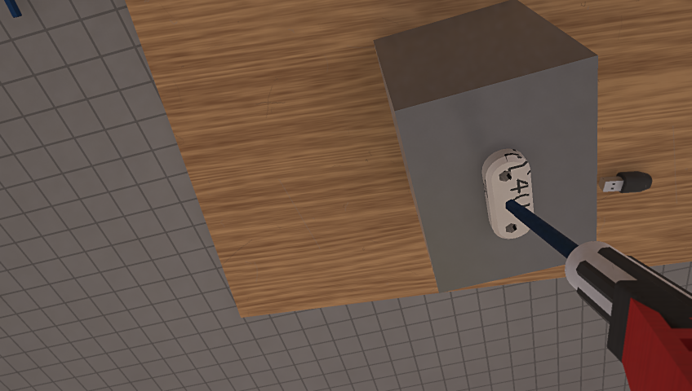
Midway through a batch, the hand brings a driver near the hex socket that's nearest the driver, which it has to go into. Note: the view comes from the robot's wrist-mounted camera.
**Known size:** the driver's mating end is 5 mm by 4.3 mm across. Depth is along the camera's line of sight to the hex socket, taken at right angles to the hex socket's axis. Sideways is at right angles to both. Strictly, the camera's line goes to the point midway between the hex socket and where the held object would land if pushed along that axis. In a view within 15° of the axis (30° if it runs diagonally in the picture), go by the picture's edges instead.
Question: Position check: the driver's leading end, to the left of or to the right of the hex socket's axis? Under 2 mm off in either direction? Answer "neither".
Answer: left

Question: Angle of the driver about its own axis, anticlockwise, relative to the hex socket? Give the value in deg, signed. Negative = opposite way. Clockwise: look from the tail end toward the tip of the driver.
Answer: -16

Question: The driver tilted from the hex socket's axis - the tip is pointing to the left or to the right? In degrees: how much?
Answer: left, 9°

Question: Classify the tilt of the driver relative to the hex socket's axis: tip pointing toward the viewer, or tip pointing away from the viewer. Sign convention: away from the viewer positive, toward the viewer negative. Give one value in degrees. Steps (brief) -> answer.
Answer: Tip at (510, 204)
50 mm back along its center line: (566, 246)
If it were straight, that would be at (562, 297)
The difference has a component of 36.3 px toward the viewer
At about 2.3 px/mm, that's 36.3 / 2.3 = 15.8 mm
Its tail end leans asin(15.8 / 50) = 18° that way, so its tip points away from the viewer
So: 18

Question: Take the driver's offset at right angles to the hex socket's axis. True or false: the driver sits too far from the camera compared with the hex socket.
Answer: True

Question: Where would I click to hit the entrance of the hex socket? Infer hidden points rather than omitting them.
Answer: (505, 176)

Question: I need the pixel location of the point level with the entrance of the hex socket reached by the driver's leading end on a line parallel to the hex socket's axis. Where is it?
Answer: (499, 183)

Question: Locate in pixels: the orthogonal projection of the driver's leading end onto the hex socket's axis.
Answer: (517, 196)

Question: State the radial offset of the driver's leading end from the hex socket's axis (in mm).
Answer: 4.2 mm

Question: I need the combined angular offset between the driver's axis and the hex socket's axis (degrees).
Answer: 21°
